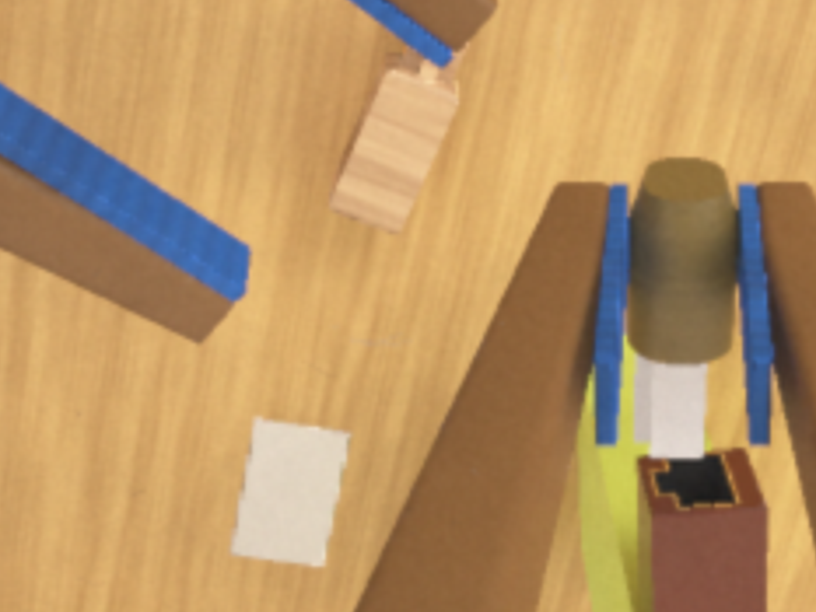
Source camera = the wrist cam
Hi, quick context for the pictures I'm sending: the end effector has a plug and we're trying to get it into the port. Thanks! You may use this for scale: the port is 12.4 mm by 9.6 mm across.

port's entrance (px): [700, 479]
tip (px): [676, 434]
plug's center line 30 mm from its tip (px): [683, 223]
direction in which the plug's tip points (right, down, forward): [-0.03, 0.90, 0.44]
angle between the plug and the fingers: 89°
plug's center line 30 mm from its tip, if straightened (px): [676, 217]
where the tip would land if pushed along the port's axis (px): [676, 477]
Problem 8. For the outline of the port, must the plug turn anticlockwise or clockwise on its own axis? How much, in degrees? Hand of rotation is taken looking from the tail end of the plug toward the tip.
anticlockwise, 9°
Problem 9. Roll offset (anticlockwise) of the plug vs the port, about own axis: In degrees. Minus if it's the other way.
-9
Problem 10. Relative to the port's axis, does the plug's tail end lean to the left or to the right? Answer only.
right
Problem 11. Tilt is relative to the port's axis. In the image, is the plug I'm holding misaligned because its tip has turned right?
No
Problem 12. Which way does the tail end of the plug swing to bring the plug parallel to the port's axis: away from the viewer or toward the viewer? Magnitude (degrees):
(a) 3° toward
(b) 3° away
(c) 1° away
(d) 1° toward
b
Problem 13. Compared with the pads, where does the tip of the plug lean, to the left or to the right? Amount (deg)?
left, 2°
